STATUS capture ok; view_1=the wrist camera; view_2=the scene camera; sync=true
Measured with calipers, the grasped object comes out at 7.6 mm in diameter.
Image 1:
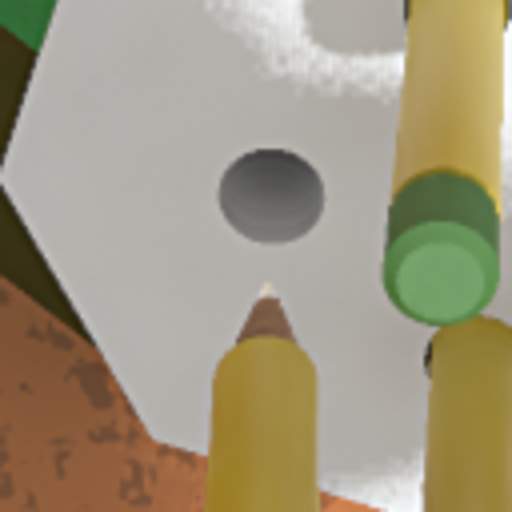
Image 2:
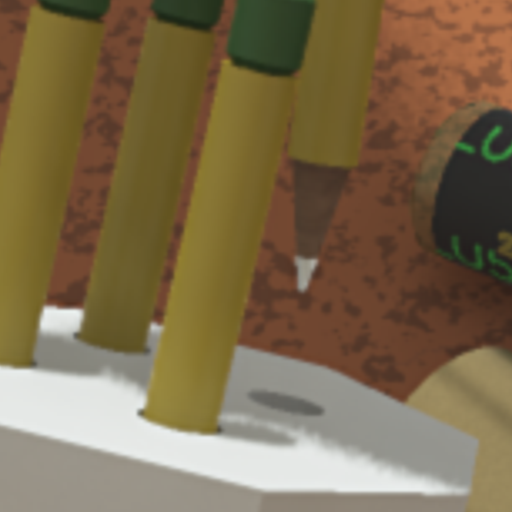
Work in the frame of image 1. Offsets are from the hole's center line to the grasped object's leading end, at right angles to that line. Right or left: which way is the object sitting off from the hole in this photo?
right

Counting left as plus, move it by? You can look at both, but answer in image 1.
1.1 mm

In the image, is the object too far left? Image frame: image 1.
No

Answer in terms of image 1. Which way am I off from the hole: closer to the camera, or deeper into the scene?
Deeper into the scene.

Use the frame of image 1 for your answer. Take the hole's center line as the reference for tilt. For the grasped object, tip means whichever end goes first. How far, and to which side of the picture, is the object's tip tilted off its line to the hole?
4° to the left

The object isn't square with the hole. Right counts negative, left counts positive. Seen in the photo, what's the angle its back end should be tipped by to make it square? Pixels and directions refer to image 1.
4°
